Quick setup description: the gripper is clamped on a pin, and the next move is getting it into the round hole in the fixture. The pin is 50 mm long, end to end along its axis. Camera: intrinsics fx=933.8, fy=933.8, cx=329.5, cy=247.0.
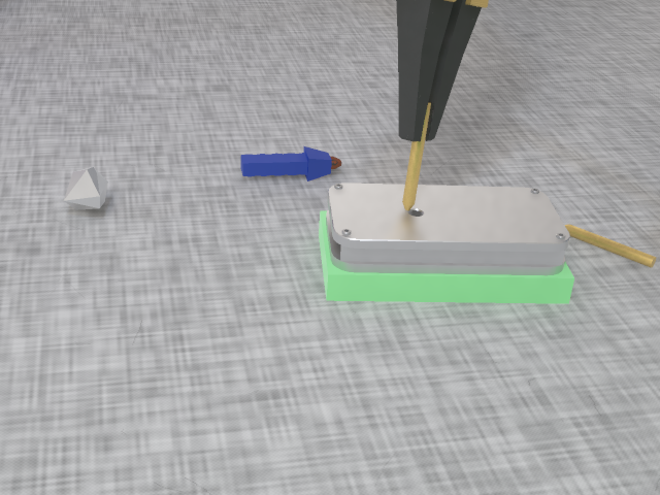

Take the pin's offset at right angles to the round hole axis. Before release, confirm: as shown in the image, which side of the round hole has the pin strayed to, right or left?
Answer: Left
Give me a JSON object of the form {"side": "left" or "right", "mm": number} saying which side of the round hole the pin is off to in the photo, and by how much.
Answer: {"side": "left", "mm": 4}
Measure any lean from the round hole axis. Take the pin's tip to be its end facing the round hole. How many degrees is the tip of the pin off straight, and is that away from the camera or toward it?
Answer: 14°, toward the camera
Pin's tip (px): (407, 210)
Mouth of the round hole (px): (416, 212)
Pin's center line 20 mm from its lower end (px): (414, 167)
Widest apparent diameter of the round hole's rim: 14 px
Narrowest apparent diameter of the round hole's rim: 6 px
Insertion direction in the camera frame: [-0.06, 0.86, 0.50]
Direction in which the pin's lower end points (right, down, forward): [-0.13, 0.95, 0.28]
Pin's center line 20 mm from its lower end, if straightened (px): (411, 170)
